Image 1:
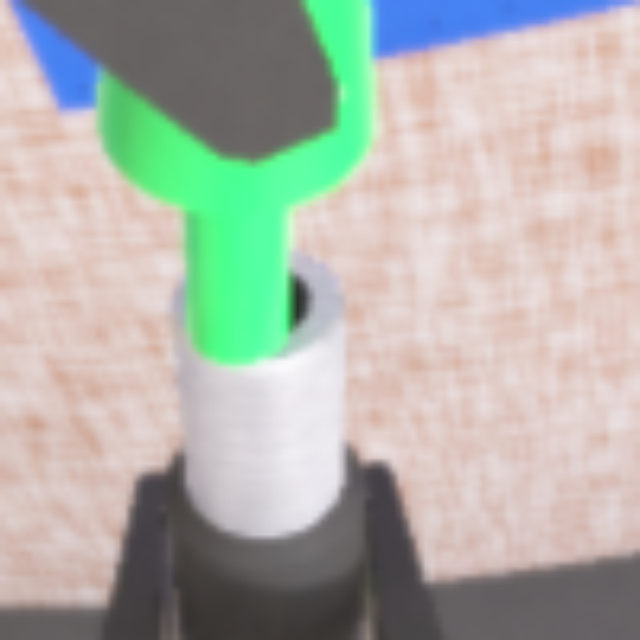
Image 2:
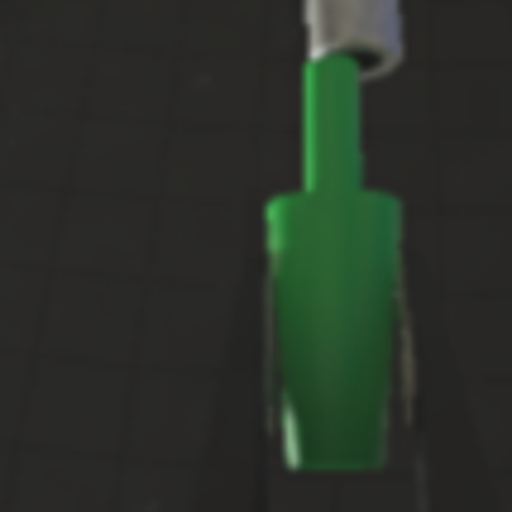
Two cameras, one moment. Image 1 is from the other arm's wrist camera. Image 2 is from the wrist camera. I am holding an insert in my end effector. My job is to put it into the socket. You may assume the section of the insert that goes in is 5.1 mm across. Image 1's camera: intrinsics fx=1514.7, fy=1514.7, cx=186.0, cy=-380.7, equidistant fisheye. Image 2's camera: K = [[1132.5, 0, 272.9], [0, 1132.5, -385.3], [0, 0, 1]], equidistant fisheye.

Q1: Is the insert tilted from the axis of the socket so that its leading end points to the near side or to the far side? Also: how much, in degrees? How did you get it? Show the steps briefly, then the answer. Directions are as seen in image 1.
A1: Leading end at (236, 330)
10 mm back along its center line: (236, 198)
If it were straight, that would be at (229, 194)
The difference has a component of 3.7 px to the near side
At about 14.74 px/mm, that's 3.7 / 14.74 = 0.3 mm
Its back end leans asin(0.3 / 10) = 2° that way, so its leading end points to the far side
=> 2° to the far side

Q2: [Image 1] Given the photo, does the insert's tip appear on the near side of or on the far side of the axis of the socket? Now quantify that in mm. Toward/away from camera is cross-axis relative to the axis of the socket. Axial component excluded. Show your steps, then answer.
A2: Image 1: leading end at (236, 330), socket at (257, 301)
Image 2: leading end at (332, 64), socket at (356, 62)
Let g be the gap along the axis, d the offset away from image 1's camera, and s the offset to the right in image 1
s ≈ -1.1 mm
In image 1 it looks -1.4 mm out along the axis: 0.66 g + 0.75 d + 0.01 s = -1.4
In image 2 it looks 0.1 mm out along the axis: 0.9 g + 0.01 d + 0.43 s = 0.1
Solving: g = 0.7 mm, d = -2.4 mm
=> 2.4 mm to the near side

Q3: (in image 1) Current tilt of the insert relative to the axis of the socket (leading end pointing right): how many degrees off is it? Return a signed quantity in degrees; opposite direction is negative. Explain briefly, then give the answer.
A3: Leading end at (236, 330)
10 mm back along its center line: (236, 198)
If it were straight, that would be at (229, 194)
The difference has a component of 6.7 px right
At about 21.48 px/mm, that's 6.7 / 21.48 = 0.3 mm
Its back end leans asin(0.3 / 10) = 2° that way, so its leading end points left
=> -2

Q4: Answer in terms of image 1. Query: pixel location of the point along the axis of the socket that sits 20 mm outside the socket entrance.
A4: (244, 6)

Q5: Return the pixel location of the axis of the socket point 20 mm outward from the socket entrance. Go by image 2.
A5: (366, 247)

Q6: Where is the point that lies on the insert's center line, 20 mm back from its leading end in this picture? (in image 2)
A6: (334, 253)

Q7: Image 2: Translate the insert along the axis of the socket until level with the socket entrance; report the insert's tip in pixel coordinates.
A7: (332, 58)

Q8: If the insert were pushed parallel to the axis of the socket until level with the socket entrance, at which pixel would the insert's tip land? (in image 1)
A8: (237, 338)

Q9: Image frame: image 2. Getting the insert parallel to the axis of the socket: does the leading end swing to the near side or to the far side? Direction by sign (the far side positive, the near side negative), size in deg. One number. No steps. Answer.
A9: 2

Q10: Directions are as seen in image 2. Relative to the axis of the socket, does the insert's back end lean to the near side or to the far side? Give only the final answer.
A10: far side
